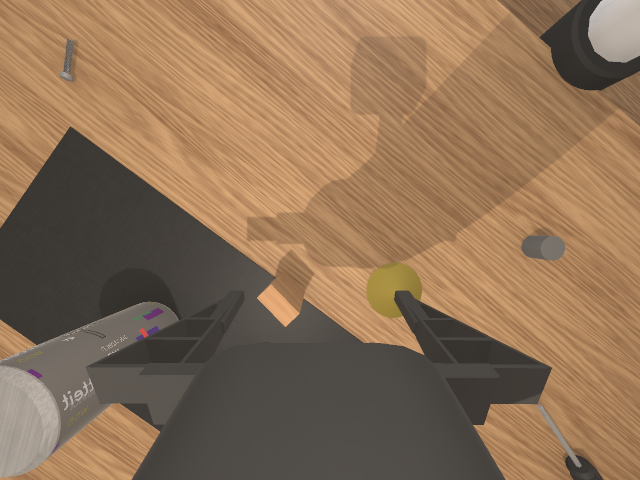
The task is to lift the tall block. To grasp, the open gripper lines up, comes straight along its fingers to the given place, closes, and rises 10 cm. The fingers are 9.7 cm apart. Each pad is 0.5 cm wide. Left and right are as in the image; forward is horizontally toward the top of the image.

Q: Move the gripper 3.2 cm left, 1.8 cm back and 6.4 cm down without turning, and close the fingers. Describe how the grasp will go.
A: It's held firmly, and lifts cleanly.
